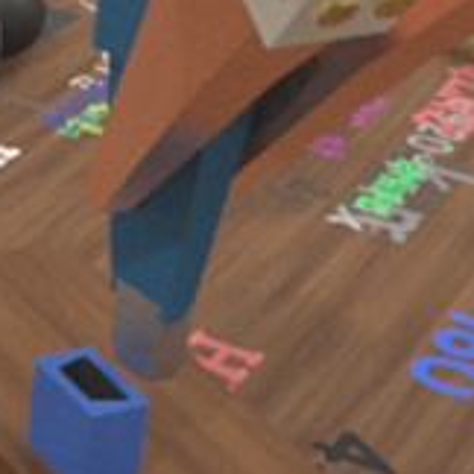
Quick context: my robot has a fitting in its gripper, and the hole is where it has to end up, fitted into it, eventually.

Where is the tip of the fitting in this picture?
(141, 368)
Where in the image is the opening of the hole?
(91, 380)
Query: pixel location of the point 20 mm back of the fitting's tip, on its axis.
(156, 258)
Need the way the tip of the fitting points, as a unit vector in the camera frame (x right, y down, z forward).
[-0.05, 0.88, 0.48]
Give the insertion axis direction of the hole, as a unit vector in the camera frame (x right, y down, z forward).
[-0.05, 0.88, 0.48]
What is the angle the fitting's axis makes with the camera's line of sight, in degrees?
58
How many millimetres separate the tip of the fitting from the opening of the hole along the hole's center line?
0 mm
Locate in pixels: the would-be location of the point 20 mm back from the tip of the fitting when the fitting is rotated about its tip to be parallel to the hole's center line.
(156, 258)
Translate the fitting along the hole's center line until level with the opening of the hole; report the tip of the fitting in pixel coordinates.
(140, 368)
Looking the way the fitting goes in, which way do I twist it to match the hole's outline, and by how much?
Clockwise, 9°
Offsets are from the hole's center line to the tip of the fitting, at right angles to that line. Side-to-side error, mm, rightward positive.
8 mm
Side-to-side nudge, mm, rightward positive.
-8 mm
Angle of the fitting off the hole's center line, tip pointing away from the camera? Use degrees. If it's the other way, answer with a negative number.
0
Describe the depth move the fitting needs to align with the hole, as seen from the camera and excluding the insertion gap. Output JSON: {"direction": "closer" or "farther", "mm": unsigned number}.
{"direction": "closer", "mm": 6}
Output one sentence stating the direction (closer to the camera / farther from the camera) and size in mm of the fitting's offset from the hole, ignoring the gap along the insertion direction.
The fitting is 6 mm farther from the camera.
